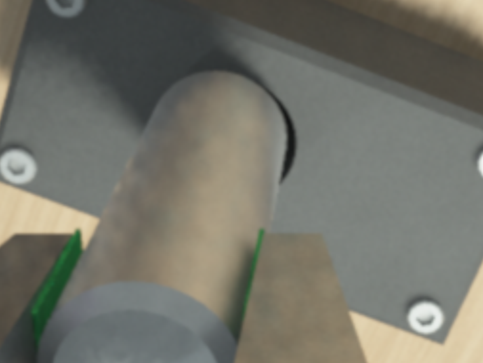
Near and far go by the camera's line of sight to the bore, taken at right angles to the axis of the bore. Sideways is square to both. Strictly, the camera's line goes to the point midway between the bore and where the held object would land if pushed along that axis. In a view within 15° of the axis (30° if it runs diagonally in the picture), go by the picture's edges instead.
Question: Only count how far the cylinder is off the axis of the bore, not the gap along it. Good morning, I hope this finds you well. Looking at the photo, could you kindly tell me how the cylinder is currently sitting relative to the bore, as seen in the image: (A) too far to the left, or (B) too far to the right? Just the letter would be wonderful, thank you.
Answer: A
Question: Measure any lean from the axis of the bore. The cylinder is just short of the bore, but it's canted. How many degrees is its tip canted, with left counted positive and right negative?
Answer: +4°
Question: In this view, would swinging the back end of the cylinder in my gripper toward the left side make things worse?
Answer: No
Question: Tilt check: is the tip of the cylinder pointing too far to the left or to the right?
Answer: left
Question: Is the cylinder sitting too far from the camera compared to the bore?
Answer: No
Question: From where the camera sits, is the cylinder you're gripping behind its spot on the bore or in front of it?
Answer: In front
